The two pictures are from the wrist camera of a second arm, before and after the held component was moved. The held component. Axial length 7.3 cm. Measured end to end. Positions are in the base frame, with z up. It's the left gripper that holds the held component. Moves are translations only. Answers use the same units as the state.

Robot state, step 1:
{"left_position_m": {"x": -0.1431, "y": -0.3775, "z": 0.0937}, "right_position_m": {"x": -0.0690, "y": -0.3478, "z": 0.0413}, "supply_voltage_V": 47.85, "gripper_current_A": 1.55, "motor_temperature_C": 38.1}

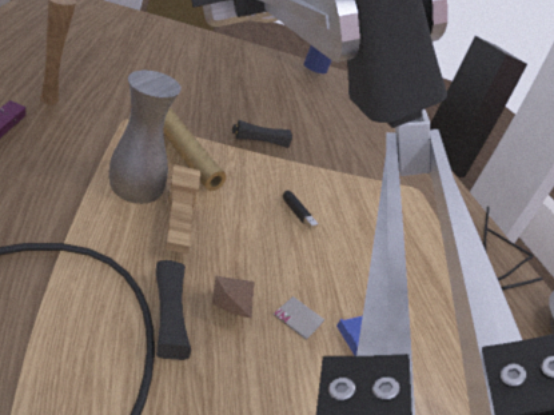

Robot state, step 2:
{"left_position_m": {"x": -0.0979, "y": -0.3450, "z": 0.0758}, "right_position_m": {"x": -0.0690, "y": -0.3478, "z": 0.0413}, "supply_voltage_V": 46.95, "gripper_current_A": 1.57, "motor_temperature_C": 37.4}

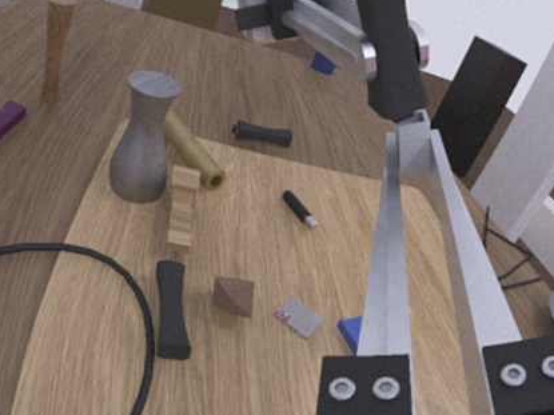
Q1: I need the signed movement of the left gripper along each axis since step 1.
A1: {"x": 0.0452, "y": 0.0325, "z": -0.0179}
